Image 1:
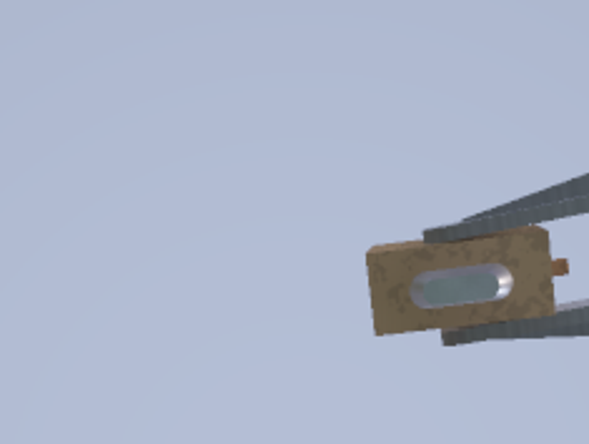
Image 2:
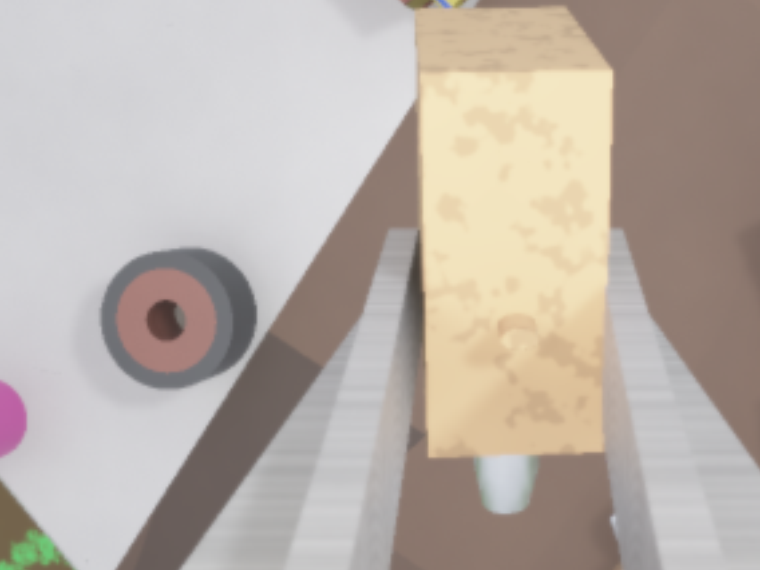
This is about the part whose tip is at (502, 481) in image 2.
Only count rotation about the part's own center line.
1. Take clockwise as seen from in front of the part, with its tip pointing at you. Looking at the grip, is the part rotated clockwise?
yes
